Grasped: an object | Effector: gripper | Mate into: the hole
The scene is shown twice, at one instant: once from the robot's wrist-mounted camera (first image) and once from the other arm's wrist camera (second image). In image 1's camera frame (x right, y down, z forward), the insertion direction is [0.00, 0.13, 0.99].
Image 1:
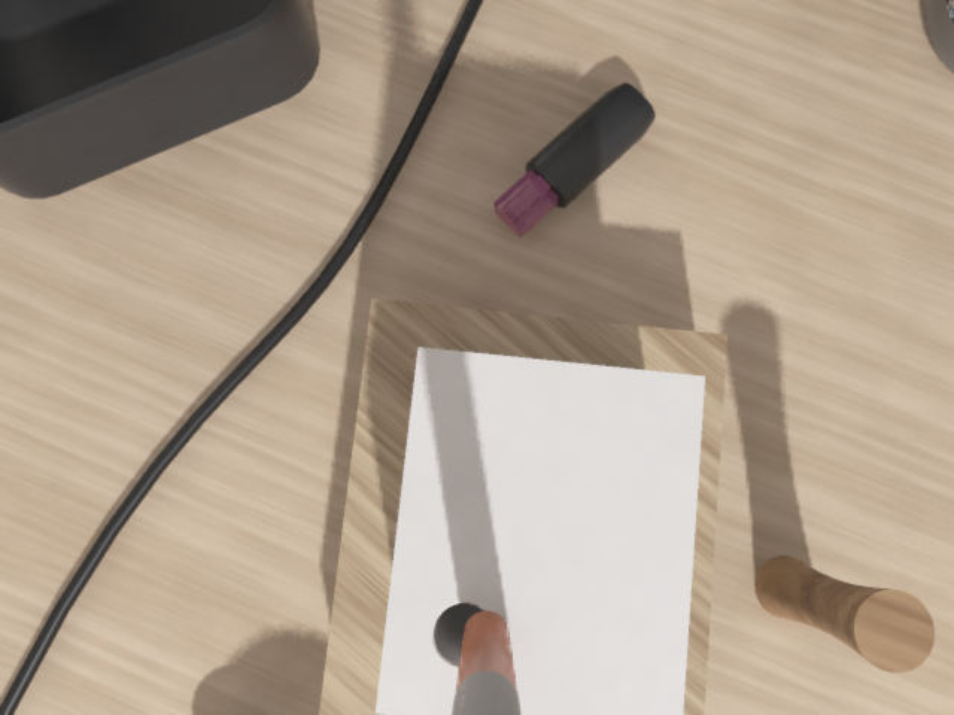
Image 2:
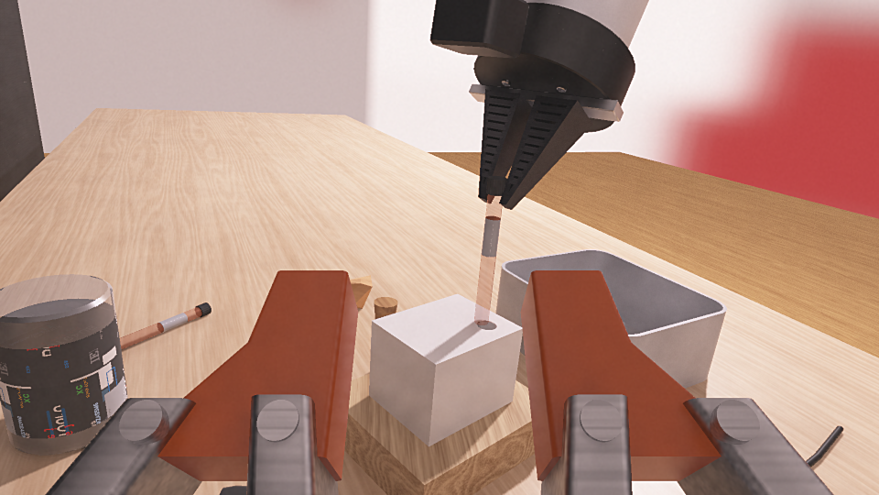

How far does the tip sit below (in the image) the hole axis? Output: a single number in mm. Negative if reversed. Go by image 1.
-0.2
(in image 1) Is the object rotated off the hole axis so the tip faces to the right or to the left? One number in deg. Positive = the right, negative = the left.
0
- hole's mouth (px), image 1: [463, 634]
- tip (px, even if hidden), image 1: [486, 633]
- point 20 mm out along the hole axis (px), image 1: [459, 662]
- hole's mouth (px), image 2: [486, 325]
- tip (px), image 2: [481, 322]
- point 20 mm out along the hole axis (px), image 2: [490, 293]
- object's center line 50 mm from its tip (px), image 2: [490, 239]
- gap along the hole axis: 0.2 mm
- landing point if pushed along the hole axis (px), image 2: [481, 322]
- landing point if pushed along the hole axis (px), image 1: [486, 633]
